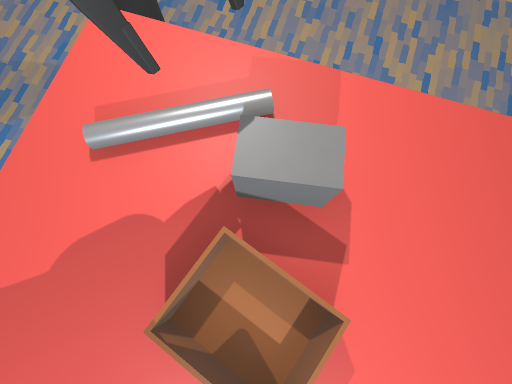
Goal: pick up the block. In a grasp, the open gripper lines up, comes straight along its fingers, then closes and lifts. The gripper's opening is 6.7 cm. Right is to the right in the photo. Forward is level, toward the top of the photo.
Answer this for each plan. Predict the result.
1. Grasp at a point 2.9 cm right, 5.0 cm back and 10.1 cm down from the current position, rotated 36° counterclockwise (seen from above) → It's held firmly, and lifts cleanly.
